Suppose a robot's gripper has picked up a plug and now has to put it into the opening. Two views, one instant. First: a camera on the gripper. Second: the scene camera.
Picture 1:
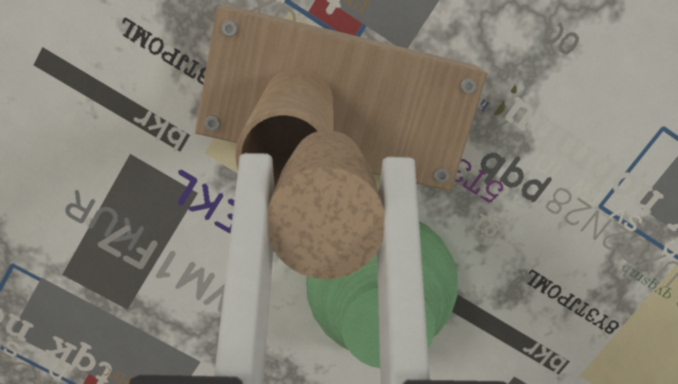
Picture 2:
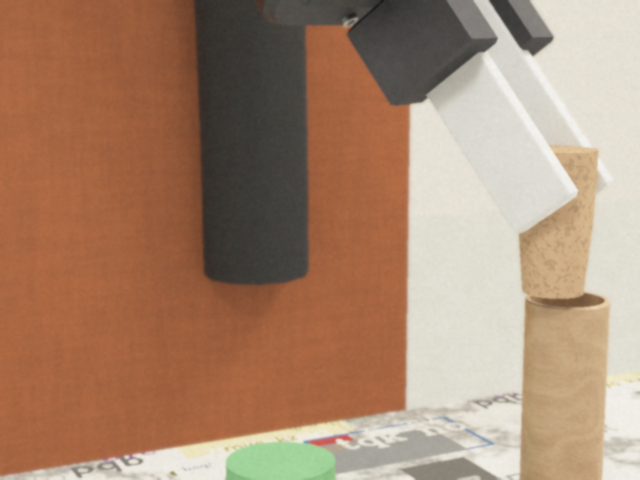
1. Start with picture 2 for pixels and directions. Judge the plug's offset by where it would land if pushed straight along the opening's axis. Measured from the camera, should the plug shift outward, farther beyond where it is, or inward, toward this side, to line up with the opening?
Outward

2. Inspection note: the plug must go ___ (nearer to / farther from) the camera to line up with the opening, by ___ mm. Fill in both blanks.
Farther from, 10 mm

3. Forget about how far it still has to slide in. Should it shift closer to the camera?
No

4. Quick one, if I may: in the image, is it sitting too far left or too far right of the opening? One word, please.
left
